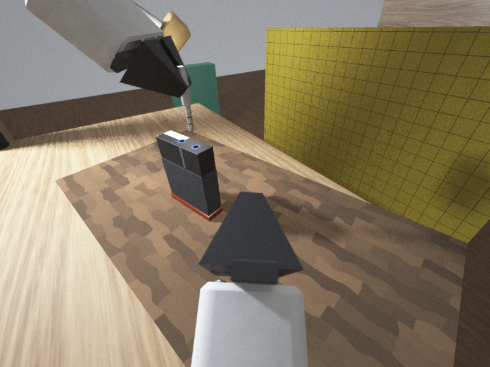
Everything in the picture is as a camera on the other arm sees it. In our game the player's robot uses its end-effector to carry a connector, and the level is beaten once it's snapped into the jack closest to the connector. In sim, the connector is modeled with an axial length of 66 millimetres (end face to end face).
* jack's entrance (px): (195, 146)
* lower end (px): (191, 131)
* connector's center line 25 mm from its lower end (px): (187, 109)
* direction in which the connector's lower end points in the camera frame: [0.02, 0.80, 0.59]
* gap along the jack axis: 18.6 mm
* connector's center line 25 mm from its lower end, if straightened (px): (187, 109)
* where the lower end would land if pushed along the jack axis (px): (194, 145)
